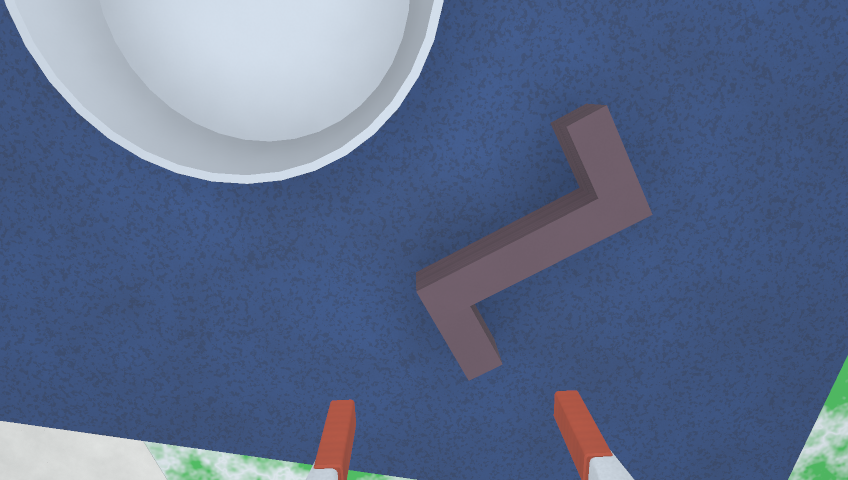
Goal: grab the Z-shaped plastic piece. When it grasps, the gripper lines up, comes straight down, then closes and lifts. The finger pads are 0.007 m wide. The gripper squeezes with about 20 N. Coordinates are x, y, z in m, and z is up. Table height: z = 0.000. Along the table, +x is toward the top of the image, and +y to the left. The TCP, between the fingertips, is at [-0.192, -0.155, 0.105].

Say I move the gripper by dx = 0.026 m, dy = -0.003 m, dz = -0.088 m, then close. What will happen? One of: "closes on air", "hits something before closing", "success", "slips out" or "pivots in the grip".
hits something before closing

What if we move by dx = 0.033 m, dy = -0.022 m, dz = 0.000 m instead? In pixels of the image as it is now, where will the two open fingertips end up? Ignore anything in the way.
[423, 316] and [633, 308]
